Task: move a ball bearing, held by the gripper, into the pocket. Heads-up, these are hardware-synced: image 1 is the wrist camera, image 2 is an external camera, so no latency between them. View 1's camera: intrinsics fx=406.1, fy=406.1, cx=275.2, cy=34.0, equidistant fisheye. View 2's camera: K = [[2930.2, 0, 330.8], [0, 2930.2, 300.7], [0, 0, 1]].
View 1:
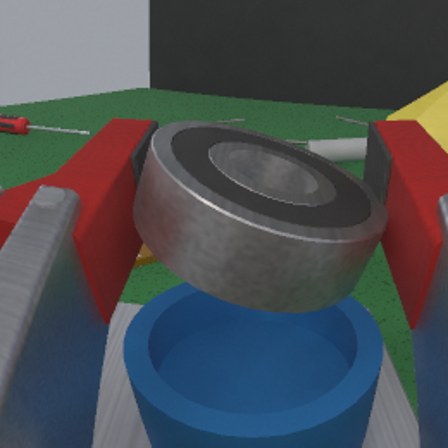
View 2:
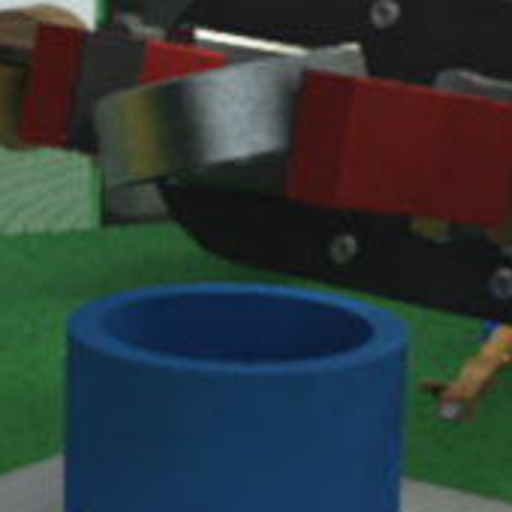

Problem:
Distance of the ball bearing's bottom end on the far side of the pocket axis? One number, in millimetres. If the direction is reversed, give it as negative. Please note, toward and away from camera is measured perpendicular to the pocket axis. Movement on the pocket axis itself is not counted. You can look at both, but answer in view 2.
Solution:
0
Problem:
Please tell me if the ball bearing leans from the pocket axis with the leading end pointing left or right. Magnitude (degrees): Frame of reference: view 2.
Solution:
Right, 14 degrees
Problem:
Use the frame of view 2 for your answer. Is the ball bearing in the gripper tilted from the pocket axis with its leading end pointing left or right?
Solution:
Right
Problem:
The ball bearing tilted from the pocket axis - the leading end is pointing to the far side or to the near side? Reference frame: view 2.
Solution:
Near side
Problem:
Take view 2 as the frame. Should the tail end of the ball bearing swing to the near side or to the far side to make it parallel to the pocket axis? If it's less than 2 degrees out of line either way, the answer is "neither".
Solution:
Near side
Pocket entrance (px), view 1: (252, 337)
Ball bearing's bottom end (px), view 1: (249, 232)
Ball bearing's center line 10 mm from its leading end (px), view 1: (267, 187)
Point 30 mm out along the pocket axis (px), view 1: (249, 217)
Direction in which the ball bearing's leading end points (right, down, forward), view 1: [-0.33, 0.94, 0.03]
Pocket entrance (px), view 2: (237, 325)
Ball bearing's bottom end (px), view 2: (243, 160)
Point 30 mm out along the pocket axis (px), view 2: (244, 139)
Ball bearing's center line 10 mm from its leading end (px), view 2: (229, 97)
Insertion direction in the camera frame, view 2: [-0.04, 0.97, 0.25]
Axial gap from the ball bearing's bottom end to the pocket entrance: 27 mm
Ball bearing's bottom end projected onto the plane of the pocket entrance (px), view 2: (237, 325)
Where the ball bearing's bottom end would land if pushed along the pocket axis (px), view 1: (252, 337)
